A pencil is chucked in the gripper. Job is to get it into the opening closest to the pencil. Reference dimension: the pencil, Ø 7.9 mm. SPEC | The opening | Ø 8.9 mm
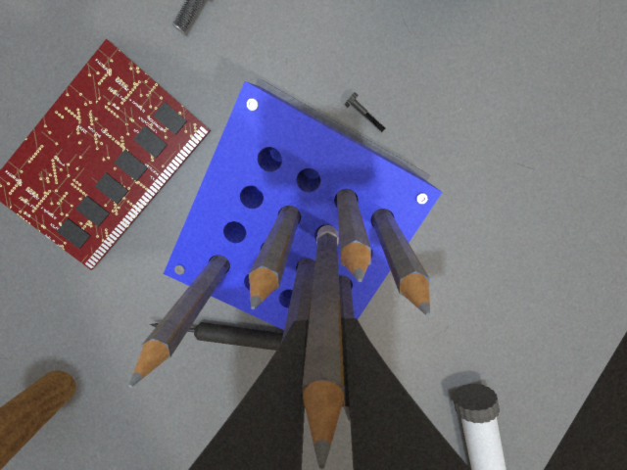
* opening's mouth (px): (325, 235)
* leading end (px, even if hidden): (327, 234)
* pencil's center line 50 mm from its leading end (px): (326, 299)
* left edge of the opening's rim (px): (314, 235)
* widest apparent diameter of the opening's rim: 23 px
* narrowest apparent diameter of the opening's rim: 22 px
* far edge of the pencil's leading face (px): (327, 241)
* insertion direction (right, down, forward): [0.03, -0.33, 0.94]
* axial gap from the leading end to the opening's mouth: 0 mm
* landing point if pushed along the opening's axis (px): (327, 234)
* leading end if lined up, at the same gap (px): (325, 235)
